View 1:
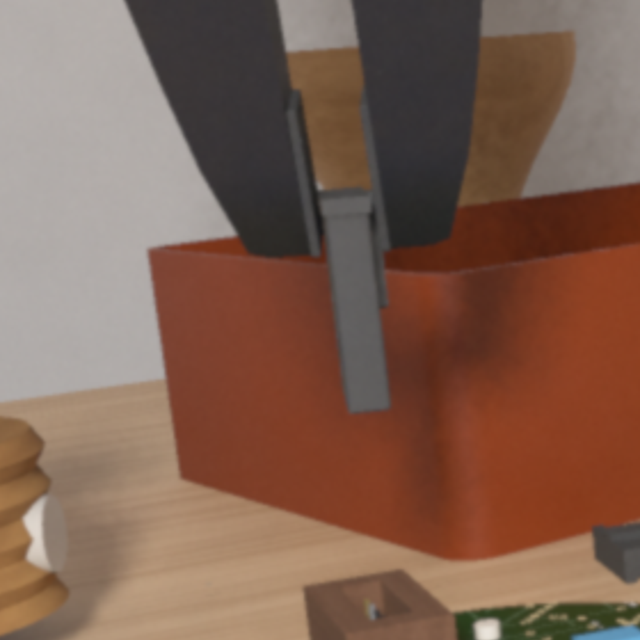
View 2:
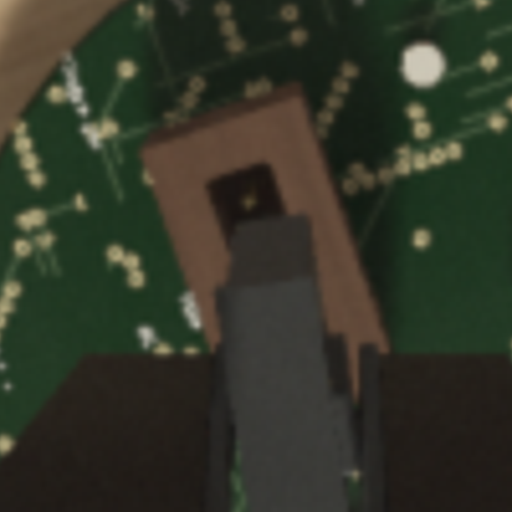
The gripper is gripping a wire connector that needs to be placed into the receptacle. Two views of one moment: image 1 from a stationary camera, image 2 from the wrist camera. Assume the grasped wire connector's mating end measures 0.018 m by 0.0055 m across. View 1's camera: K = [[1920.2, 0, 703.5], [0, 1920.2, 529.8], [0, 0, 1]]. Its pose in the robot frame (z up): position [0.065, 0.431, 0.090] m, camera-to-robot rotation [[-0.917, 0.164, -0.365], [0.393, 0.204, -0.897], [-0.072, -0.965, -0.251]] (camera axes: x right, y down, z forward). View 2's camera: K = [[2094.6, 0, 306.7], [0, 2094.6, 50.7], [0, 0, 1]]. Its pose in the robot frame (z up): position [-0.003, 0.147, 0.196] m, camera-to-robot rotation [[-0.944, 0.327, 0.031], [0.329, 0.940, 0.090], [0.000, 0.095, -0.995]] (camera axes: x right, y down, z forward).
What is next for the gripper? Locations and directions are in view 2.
Turn the wire connector 10.4° counterclockwise, as seen from its back end. Shift the wire connector 2 mm left and 1 mm down in the image. Then guide it straight in.
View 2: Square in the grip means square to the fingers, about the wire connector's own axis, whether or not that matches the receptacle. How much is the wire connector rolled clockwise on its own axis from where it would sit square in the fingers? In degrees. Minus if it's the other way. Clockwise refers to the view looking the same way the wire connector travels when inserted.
-8.8
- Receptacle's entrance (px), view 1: [375, 599]
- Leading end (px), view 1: [366, 400]
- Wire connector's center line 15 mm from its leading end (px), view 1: [353, 289]
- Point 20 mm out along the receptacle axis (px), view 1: [358, 457]
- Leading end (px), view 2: [291, 336]
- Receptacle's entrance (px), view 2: [271, 270]
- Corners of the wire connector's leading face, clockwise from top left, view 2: [234, 222], [309, 211], [346, 449], [272, 460]
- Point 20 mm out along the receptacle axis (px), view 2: [266, 322]
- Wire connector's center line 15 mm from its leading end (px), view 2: [289, 389]
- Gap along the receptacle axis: 27 mm
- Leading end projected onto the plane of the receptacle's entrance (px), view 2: [293, 263]
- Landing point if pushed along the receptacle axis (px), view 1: [389, 597]
